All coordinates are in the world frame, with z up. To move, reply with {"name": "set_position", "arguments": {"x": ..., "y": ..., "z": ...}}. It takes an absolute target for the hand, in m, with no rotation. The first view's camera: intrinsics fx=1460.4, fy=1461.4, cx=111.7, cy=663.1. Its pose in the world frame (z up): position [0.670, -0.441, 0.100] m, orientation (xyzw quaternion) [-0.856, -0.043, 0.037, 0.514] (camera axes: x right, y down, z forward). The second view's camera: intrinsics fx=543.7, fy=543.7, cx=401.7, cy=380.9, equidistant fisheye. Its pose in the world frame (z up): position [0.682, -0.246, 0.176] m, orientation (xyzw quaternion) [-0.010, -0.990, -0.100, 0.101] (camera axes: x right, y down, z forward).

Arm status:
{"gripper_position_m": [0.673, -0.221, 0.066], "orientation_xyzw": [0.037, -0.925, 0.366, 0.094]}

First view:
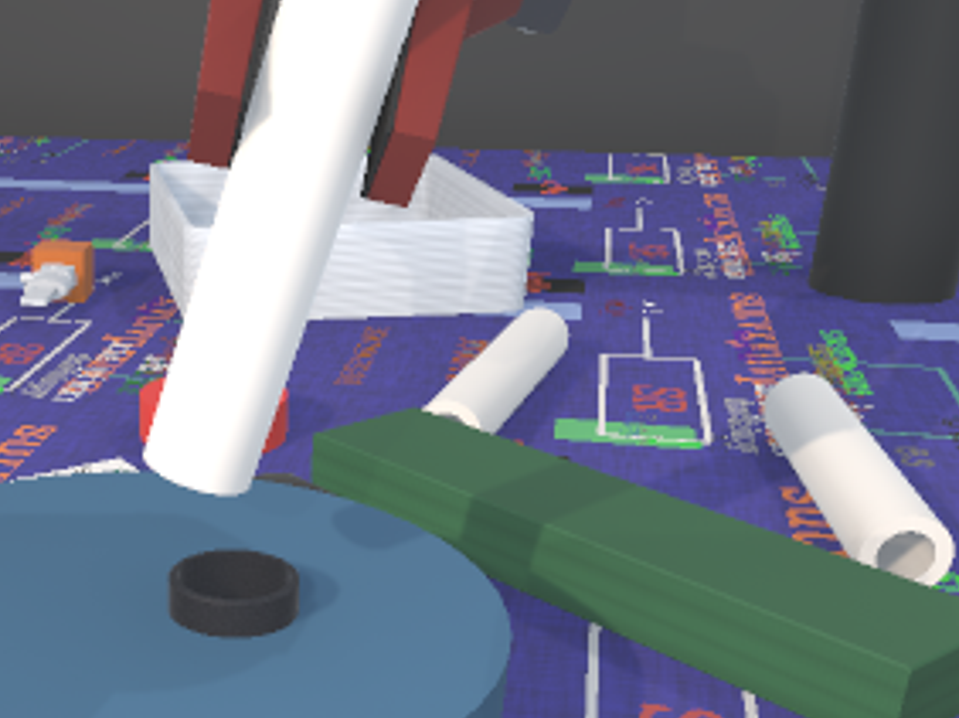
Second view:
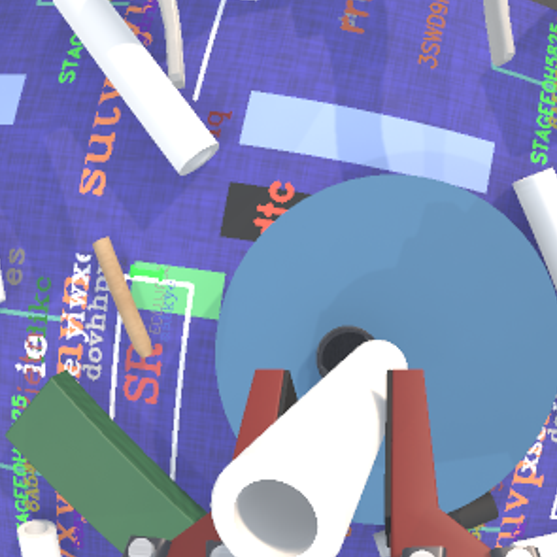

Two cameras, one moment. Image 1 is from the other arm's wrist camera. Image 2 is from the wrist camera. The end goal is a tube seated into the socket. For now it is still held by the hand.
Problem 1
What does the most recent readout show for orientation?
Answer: [0.037, -0.925, 0.366, 0.094]
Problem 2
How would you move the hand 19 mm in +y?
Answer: {"name": "set_position", "arguments": {"x": 0.673, "y": -0.202, "z": 0.066}}
